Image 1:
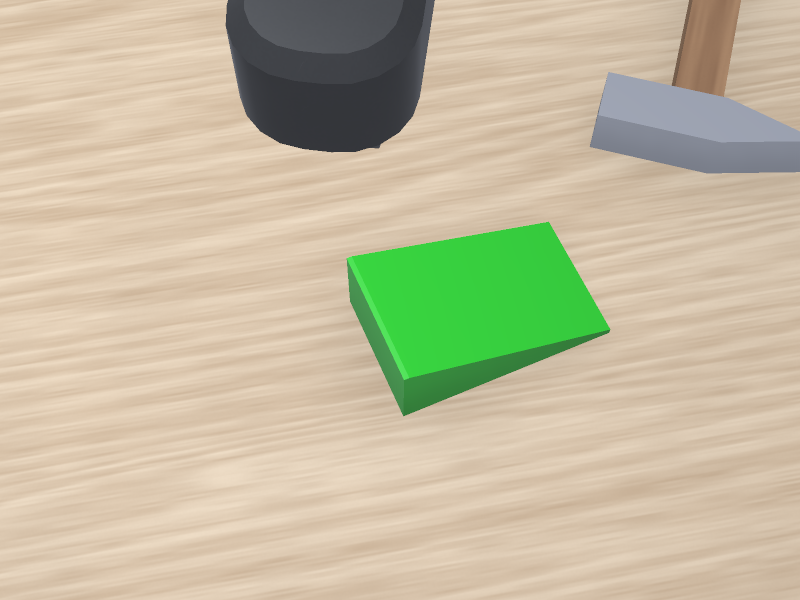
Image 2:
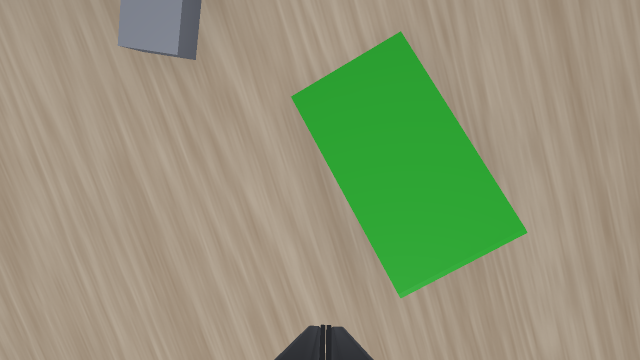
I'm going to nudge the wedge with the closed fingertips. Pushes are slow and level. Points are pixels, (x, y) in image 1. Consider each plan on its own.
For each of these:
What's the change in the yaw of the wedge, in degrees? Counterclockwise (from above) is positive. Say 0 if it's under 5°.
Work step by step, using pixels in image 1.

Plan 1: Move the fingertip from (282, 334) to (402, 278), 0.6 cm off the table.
Center of mass: (451, 314)
Looking along the push, its line passes 2.5 cm left of the center of mass.
Pushing on the left turns it clockwise.
Answer: -33

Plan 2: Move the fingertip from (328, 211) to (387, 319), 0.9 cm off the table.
Center of mass: (451, 314)
Looking along the push, its line passes 2.2 cm right of the center of mass.
Pushing on the right turns it counterclockwise.
Answer: 27

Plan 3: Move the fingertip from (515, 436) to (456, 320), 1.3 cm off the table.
Center of mass: (451, 314)
The line of the push goes through the center of mass.
That leaves almost no lever to turn it.
Answer: 0

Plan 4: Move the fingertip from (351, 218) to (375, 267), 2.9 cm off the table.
Center of mass: (451, 314)
Looking along the push, its line passes 2.2 cm right of the center of mass.
Pushing on the right turns it counterclockwise.
Answer: 10

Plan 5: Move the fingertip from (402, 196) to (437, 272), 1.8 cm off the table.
Center of mass: (451, 314)
The line of the push goes through the center of mass.
That leaves almost no lever to turn it.
Answer: 0

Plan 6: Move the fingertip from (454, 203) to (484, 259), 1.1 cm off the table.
Center of mass: (451, 314)
Looking along the push, its line passes 2.2 cm left of the center of mass.
Pushing on the left turns it clockwise.
Answer: -16

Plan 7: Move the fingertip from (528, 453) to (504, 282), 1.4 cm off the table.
Center of mass: (451, 314)
Looking along the push, its line passes 2.1 cm right of the center of mass.
Pushing on the right turns it counterclockwise.
Answer: 40

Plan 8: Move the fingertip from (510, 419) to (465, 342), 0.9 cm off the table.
Center of mass: (451, 314)
The line of the push goes through the center of mass.
That leaves almost no lever to turn it.
Answer: 0
